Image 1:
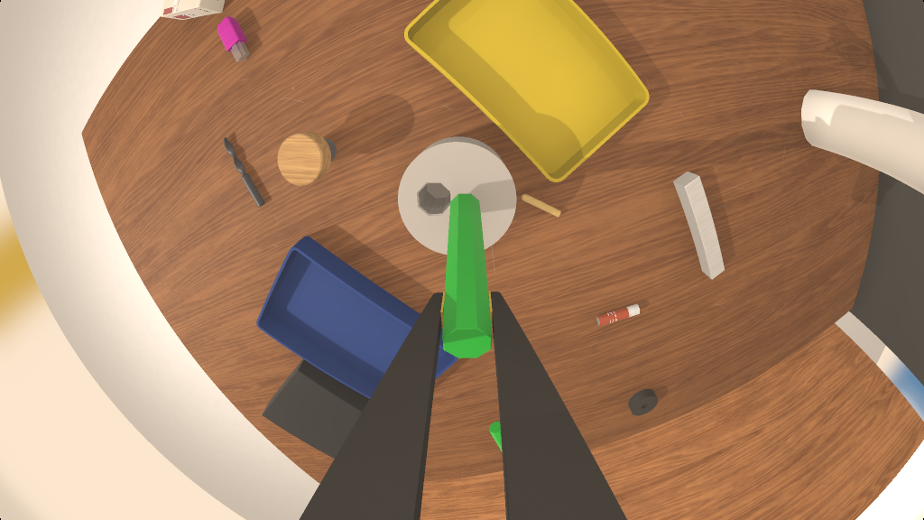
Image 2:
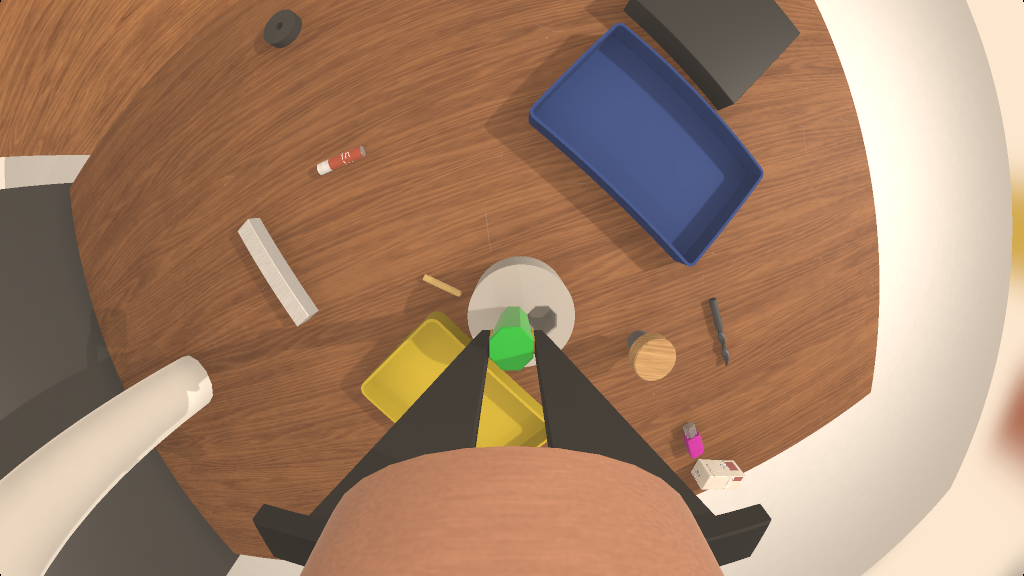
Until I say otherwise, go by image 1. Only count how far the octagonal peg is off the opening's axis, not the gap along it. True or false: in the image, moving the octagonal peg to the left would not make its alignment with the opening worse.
True
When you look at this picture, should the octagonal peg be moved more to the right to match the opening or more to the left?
left
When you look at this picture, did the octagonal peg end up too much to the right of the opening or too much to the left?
right
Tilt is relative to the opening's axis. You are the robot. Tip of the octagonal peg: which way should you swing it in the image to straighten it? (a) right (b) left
a
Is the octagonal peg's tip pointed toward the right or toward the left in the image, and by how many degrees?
Toward the left, 4°
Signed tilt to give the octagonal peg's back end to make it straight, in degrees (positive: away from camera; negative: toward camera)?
-11°
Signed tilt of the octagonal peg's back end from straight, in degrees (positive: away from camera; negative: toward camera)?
+11°
